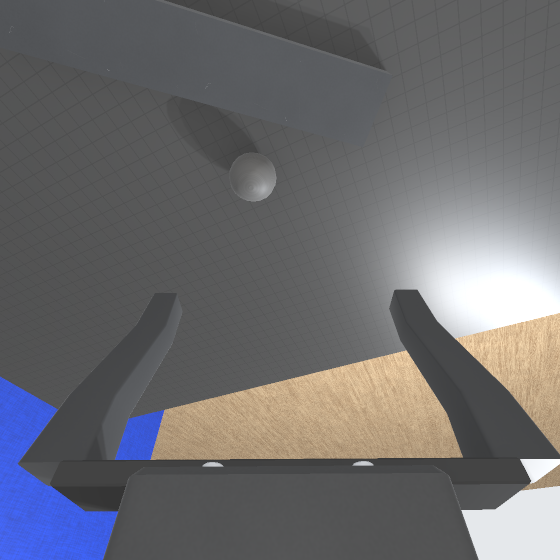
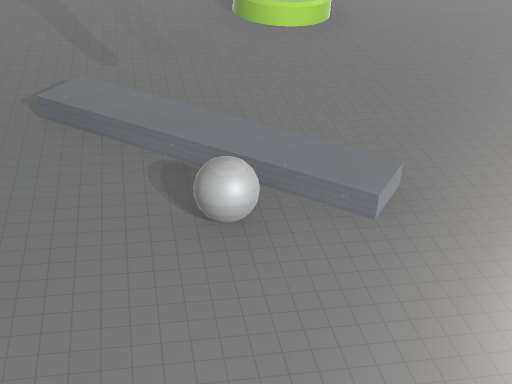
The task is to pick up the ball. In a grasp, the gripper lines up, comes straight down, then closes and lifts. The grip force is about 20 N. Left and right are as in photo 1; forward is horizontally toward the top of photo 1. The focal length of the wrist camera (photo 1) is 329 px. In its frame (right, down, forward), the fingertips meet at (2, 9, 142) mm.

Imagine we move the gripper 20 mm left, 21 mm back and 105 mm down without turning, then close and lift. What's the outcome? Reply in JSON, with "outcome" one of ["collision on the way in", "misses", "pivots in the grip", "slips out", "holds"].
{"outcome": "misses"}
